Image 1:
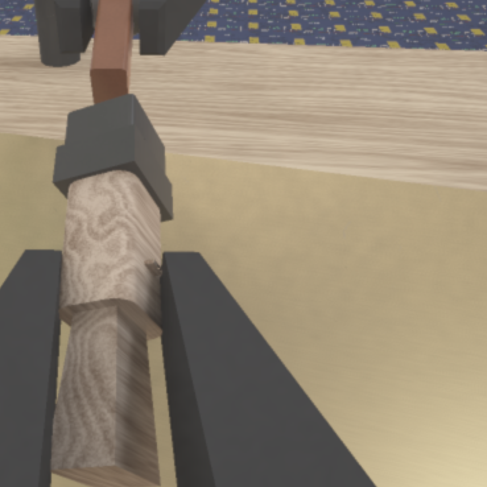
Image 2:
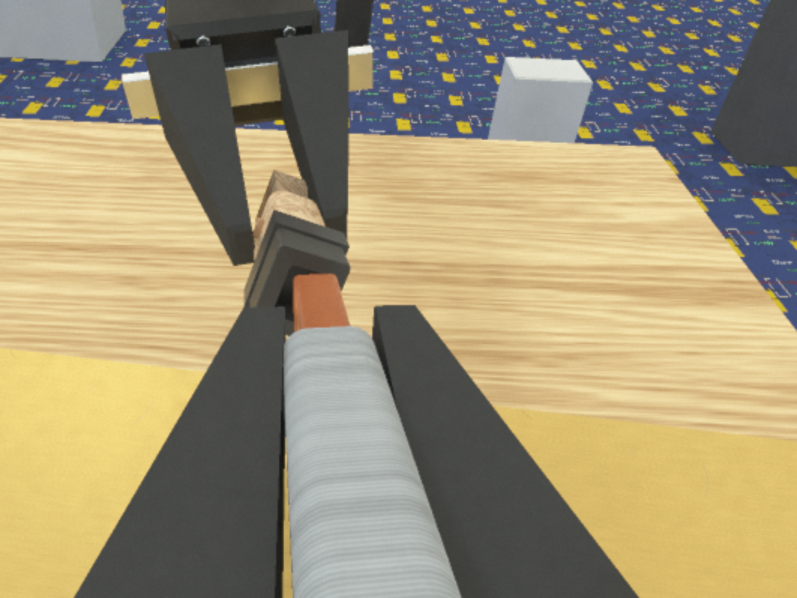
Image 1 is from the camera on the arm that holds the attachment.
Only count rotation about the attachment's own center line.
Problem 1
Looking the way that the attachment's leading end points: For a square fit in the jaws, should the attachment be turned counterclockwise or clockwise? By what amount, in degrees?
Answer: Clockwise, 28 degrees

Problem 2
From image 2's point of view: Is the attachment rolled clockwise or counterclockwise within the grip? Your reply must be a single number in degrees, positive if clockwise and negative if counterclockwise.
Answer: +28

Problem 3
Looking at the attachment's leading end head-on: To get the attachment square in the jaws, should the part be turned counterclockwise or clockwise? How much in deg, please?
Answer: Counterclockwise, 28 degrees

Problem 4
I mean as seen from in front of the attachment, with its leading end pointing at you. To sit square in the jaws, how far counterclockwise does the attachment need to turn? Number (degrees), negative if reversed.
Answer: +28
